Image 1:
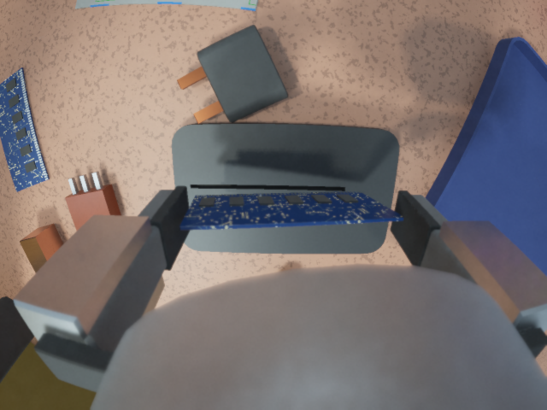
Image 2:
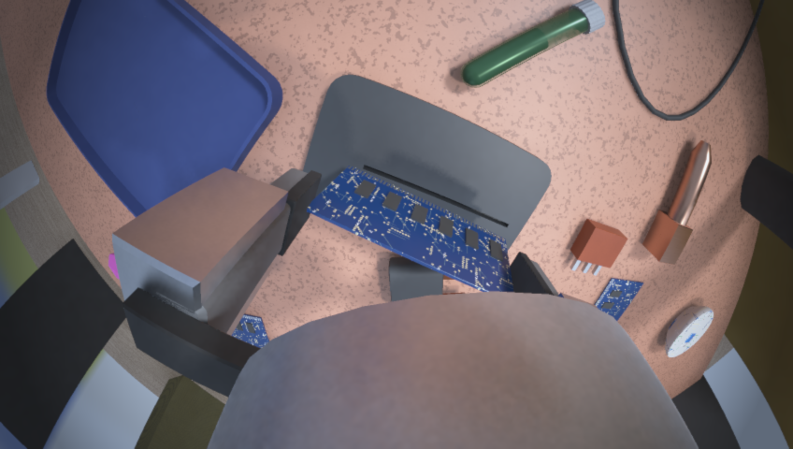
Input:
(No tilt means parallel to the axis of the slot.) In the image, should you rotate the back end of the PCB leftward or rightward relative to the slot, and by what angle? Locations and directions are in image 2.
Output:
Rightward, 10°

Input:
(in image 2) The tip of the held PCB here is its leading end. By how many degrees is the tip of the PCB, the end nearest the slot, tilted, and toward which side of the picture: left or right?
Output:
10° to the right

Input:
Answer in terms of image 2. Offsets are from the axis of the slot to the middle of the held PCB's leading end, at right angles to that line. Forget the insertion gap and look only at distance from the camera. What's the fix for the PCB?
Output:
Move it away from the camera.

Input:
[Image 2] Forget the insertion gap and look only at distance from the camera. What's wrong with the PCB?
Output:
Too close to the camera.

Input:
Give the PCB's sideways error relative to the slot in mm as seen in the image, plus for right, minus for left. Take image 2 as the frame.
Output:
-6.9 mm

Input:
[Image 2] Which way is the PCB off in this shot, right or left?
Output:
It's off to the left.

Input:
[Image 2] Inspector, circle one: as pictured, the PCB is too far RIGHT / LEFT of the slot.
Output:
Left
